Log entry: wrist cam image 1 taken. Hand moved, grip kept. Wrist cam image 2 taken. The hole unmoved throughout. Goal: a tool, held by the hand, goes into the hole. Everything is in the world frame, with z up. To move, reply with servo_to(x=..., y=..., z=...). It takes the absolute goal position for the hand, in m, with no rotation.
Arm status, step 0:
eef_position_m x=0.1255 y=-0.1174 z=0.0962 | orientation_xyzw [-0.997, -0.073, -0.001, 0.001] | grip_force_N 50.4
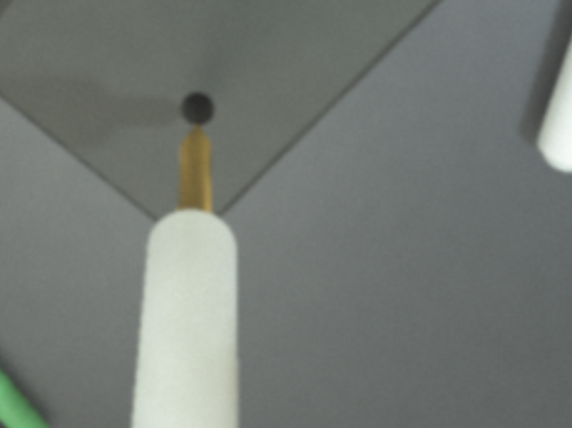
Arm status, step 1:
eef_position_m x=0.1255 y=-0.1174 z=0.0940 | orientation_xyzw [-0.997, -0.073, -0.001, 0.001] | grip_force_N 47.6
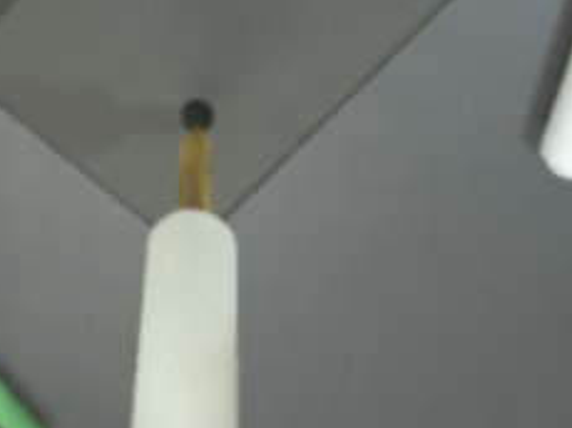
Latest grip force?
47.6 N

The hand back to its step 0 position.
servo_to(x=0.1255, y=-0.1174, z=0.0962)
